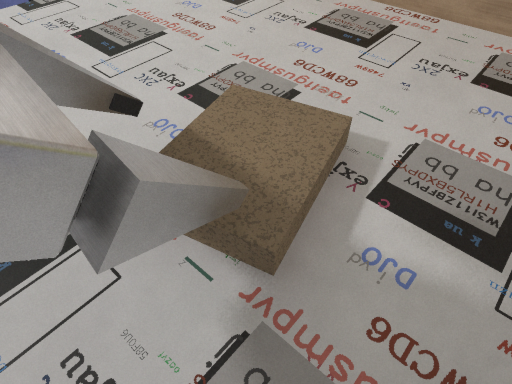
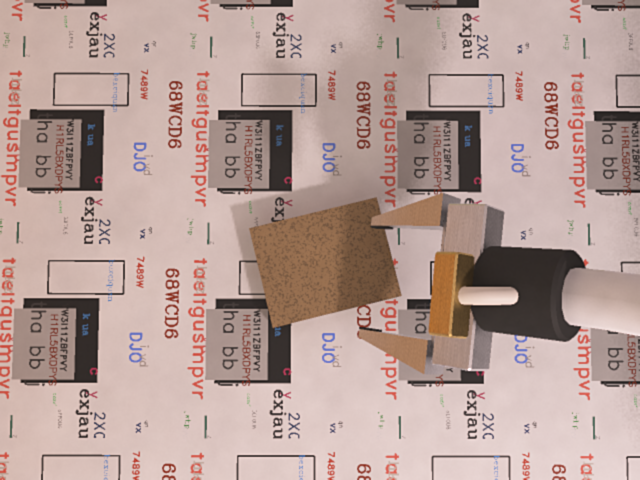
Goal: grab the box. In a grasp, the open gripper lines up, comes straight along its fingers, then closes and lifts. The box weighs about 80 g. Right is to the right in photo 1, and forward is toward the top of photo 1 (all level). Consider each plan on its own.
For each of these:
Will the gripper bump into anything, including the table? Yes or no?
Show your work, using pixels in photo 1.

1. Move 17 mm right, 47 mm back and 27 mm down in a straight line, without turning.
Path of the gripper's tip: (181, 144) to (207, 236)
Height above the table: 44 mm to 17 mm
After 34 mm, a finger hits the box at (148, 162).
Answer: Yes

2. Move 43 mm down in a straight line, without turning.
Path of the gripper's tip: (181, 144) to (191, 194)
Height above the table: 44 mm to 1 mm
After 16 mm, a finger hits the box at (232, 217).
Answer: Yes

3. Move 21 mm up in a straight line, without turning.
Path of the gripper's tip: (181, 144) to (175, 113)
Height above the table: 44 mm to 65 mm
Nothing is in the way.
Answer: No

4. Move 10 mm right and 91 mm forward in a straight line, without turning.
Path of the gripper's tip: (181, 144) to (211, 68)
Height above the table: 44 mm to 44 mm
Nothing is in the way.
Answer: No

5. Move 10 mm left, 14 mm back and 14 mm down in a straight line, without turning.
Path of the gripper's tip: (181, 144) to (165, 177)
Height above the table: 44 mm to 30 mm
Nothing is in the way.
Answer: No
